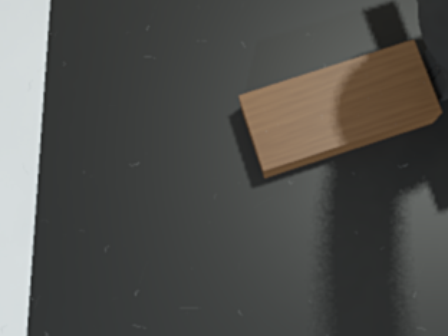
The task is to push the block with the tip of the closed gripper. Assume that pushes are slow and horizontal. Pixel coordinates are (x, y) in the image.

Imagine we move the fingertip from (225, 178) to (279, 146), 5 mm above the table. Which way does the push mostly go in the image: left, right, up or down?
right

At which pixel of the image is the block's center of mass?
(338, 109)

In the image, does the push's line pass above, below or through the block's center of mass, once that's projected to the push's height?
Through it

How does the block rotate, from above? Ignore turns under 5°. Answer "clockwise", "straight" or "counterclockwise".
straight
